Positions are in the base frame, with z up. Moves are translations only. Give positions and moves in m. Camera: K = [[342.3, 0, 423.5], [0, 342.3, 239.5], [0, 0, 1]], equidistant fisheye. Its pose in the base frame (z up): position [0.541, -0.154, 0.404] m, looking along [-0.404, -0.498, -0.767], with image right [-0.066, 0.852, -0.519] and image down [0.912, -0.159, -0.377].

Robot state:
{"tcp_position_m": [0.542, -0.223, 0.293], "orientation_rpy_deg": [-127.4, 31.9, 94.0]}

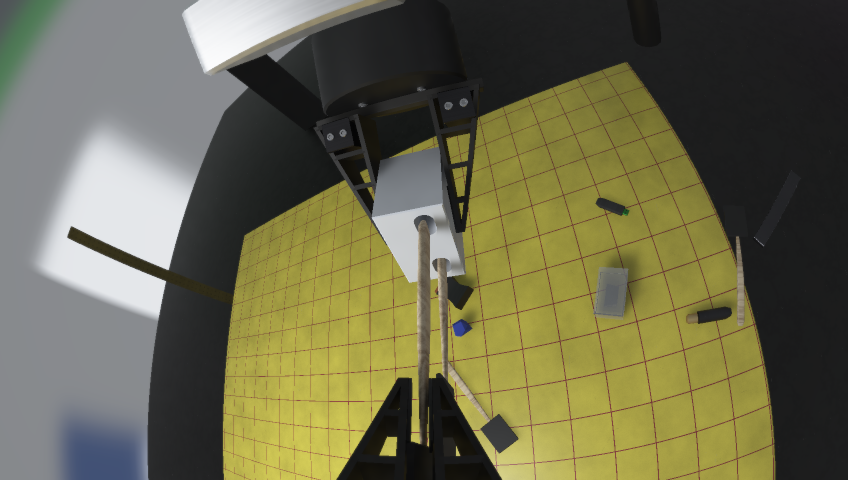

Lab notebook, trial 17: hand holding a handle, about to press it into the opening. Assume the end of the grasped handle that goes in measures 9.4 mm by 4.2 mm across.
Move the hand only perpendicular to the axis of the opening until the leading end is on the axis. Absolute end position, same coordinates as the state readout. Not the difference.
[0.542, -0.223, 0.291]
